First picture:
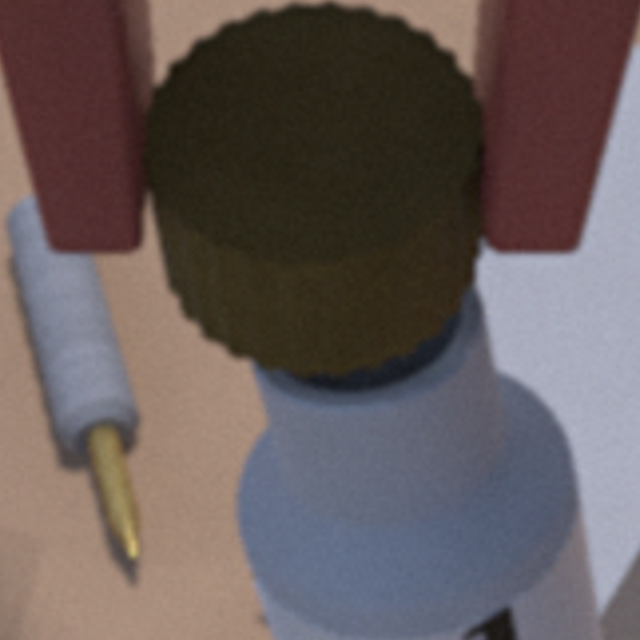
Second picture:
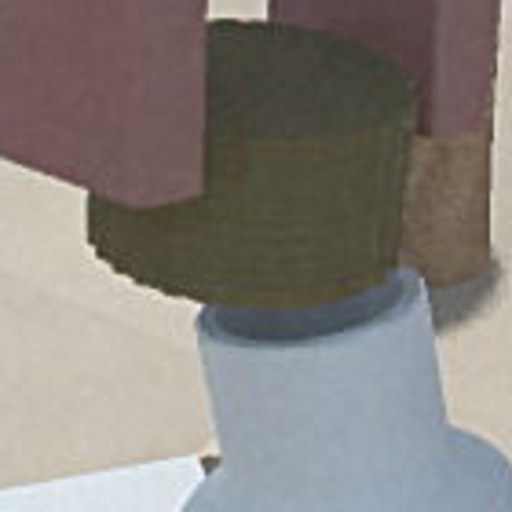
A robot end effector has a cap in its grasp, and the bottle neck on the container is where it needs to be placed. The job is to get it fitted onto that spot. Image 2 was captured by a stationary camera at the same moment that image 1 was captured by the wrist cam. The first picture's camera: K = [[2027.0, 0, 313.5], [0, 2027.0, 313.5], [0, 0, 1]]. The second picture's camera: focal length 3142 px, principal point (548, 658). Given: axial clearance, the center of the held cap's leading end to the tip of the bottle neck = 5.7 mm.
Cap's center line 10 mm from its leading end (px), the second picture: (252, 126)
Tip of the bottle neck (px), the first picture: (364, 322)

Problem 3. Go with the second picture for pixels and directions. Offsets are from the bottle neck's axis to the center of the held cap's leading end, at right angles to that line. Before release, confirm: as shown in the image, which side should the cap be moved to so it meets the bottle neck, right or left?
Right
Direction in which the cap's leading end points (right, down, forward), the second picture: [-0.12, 0.85, 0.52]

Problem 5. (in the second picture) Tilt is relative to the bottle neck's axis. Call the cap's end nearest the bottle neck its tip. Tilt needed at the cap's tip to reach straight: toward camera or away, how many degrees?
Toward, 5°

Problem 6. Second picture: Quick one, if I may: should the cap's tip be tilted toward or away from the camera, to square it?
Toward
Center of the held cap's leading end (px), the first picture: (322, 242)
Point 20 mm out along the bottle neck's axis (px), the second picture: (266, 69)
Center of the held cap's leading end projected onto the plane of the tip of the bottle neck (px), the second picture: (256, 304)

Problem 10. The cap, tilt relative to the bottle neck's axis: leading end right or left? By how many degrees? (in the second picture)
Left, 14°

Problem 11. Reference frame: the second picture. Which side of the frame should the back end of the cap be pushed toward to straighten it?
Left
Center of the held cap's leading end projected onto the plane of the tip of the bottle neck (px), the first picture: (335, 294)
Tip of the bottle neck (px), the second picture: (309, 301)
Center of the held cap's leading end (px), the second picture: (243, 241)

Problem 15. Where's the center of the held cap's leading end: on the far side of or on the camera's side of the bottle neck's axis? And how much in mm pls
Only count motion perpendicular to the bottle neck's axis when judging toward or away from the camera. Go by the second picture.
Far side, 1 mm

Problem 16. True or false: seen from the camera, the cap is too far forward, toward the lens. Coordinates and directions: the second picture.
False

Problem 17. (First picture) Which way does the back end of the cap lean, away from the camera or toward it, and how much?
Toward the camera, 14 degrees.

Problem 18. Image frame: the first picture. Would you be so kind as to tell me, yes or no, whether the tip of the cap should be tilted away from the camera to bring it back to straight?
No
